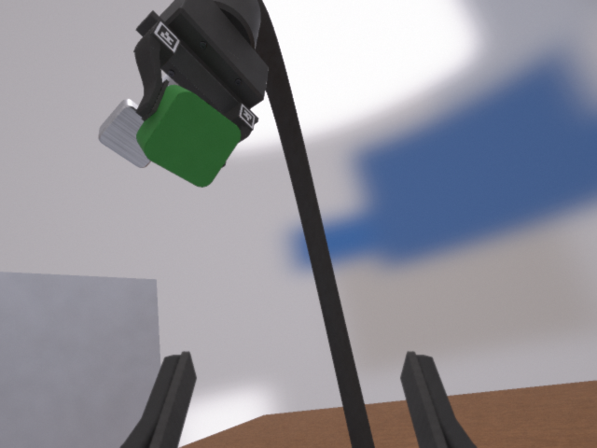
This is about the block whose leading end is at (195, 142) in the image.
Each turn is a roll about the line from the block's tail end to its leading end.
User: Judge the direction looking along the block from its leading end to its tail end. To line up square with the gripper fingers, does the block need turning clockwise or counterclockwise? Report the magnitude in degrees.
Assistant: clockwise, 6°
